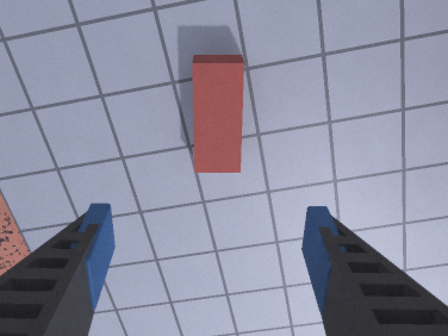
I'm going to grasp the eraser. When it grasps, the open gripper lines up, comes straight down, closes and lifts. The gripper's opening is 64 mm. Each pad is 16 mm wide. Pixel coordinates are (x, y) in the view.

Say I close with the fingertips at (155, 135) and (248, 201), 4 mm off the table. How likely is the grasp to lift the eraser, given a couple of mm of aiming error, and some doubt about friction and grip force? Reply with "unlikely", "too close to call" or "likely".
unlikely
